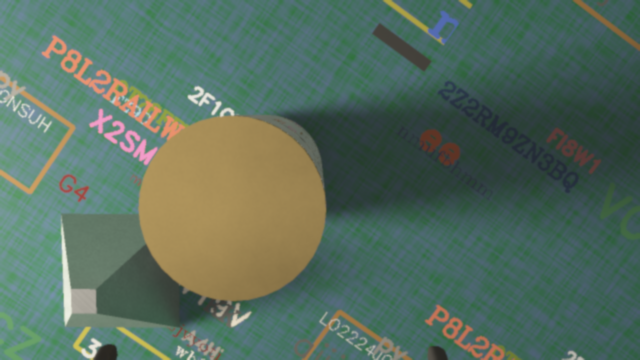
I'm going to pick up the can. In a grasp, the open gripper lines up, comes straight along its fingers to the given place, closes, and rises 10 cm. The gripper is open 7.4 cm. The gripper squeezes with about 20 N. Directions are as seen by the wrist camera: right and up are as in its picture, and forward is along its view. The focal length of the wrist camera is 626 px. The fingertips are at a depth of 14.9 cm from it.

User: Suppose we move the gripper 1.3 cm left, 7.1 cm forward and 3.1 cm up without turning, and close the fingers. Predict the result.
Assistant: It's held firmly, and lifts cleanly.

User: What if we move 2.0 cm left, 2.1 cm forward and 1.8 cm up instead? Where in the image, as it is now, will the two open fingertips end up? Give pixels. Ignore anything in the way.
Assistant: (67, 264) and (339, 265)
